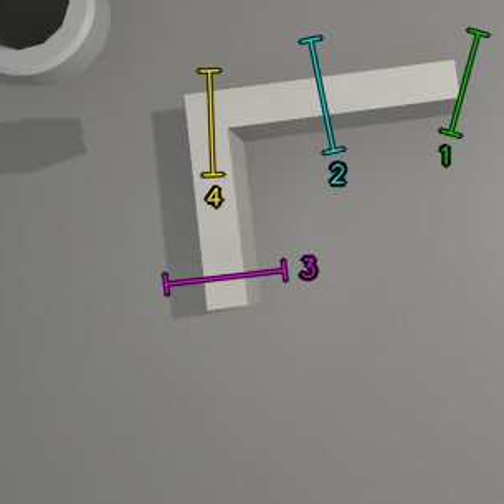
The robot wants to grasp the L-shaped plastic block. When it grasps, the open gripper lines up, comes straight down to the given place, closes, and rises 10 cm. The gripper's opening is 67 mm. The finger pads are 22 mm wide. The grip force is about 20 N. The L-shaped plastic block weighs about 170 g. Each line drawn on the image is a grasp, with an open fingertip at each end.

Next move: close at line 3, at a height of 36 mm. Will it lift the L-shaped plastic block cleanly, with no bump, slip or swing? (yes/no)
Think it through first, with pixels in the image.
Open fingertips: [166, 284] and [284, 270]
Way in: clear.
Between the pads: nothing. They close 4 mm short of it.
Answer: no
